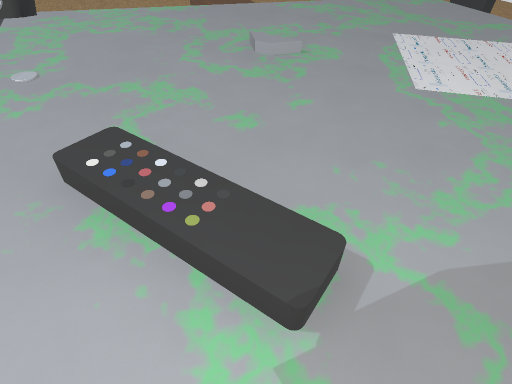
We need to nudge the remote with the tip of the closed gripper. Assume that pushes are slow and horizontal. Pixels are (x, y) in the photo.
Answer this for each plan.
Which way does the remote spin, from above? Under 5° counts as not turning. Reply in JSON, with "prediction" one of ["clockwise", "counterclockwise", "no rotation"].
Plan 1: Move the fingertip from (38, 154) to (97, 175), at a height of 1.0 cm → {"prediction": "no rotation"}
